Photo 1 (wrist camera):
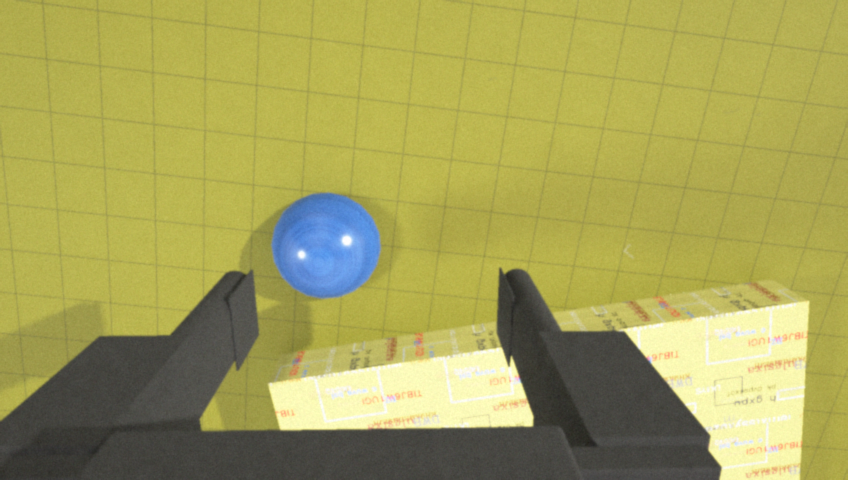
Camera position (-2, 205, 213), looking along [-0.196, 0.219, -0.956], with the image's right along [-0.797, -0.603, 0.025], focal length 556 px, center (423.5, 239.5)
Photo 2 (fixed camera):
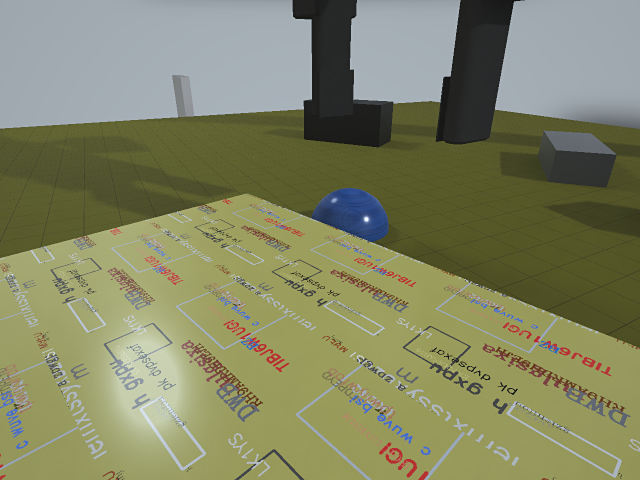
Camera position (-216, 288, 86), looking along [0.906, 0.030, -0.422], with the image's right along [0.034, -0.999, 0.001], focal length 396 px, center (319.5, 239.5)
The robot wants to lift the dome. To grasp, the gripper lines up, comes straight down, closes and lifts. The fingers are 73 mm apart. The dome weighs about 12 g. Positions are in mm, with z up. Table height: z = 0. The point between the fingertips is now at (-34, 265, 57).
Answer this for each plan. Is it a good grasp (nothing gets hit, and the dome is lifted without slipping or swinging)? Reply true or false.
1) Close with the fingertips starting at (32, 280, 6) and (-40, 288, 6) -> true
